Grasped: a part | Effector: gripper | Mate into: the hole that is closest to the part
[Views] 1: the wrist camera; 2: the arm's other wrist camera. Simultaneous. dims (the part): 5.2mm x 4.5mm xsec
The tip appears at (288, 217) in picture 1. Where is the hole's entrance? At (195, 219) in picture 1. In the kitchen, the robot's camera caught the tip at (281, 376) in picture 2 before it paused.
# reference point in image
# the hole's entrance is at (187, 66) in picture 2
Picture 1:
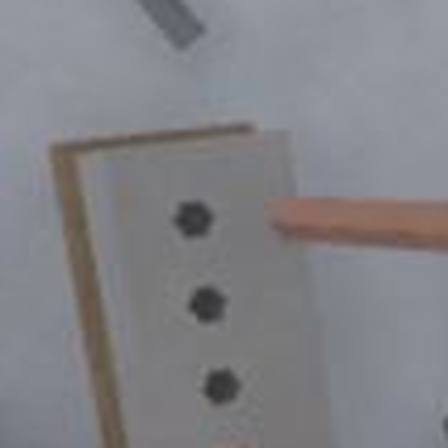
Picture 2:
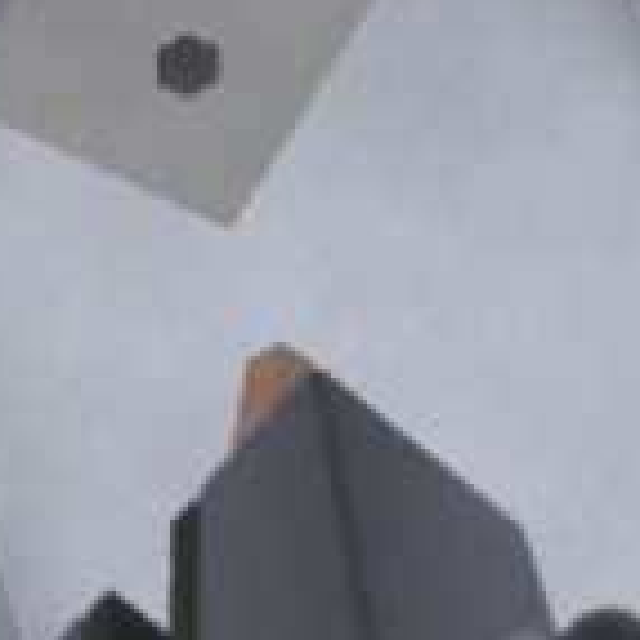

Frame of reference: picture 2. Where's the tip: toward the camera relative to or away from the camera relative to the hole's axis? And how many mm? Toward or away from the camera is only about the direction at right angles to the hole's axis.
away, 1.7 mm
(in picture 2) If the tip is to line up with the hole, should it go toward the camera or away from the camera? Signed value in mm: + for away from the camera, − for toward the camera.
-1.7
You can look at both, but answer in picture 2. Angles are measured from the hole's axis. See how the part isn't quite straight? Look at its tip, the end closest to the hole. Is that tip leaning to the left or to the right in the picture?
Right
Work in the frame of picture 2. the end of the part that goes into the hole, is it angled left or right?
right
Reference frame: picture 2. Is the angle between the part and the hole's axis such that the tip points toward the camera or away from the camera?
away
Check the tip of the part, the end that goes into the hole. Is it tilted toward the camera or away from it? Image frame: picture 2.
Away from it
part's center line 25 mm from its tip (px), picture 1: (429, 226)
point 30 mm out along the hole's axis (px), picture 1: (252, 221)
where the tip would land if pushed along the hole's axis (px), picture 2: (198, 82)
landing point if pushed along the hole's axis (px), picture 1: (183, 215)
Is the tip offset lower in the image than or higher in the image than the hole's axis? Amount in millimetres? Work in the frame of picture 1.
higher, 0.6 mm
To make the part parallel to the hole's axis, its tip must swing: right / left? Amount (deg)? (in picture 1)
right, 15 degrees
